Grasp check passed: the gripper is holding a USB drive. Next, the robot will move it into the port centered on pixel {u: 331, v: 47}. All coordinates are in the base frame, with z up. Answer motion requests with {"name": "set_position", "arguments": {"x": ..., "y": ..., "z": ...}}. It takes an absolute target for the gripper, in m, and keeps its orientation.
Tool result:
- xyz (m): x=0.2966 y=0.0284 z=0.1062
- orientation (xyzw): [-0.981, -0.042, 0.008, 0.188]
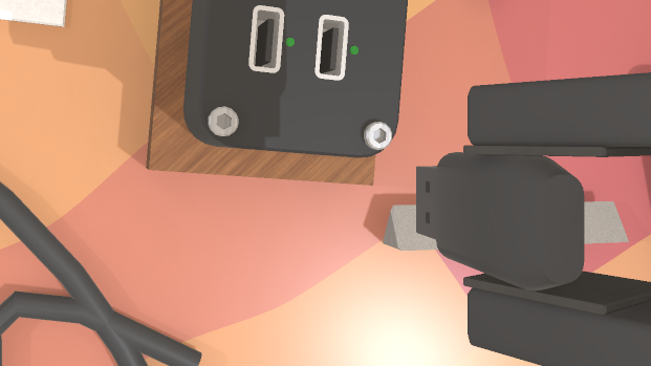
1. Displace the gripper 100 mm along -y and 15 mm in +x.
{"name": "set_position", "arguments": {"x": 0.3116, "y": -0.0716, "z": 0.1062}}
